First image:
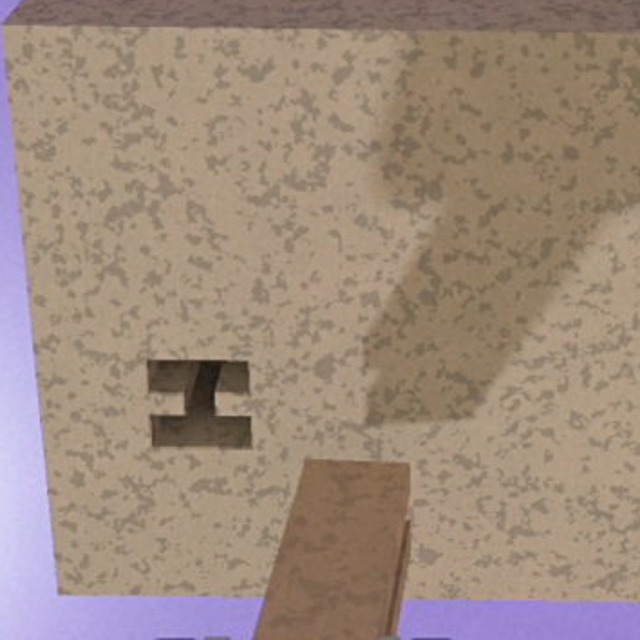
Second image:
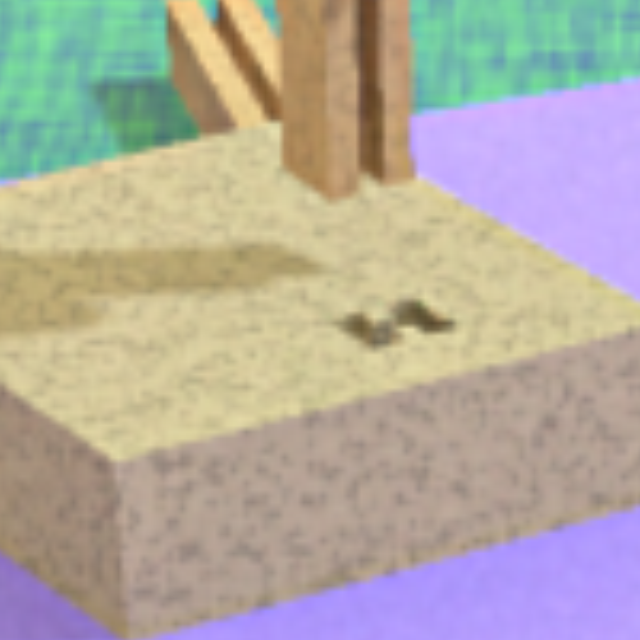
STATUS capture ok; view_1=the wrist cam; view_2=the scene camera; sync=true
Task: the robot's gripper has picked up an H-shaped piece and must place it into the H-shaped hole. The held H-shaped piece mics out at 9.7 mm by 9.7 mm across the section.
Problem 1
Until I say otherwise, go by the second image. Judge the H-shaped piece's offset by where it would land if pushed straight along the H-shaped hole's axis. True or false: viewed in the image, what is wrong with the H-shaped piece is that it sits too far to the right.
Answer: False
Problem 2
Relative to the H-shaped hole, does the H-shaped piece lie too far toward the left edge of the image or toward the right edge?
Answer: It lies too far toward the left edge.
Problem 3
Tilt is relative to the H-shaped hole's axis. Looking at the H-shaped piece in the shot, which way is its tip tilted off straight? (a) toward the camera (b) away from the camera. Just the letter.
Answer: b
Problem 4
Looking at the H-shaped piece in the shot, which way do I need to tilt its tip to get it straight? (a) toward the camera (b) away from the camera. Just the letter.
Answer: a
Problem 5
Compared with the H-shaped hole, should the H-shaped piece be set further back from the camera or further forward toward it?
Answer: Further forward
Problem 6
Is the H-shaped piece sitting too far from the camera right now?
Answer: Yes
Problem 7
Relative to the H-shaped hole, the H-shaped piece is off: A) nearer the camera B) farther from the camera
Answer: B
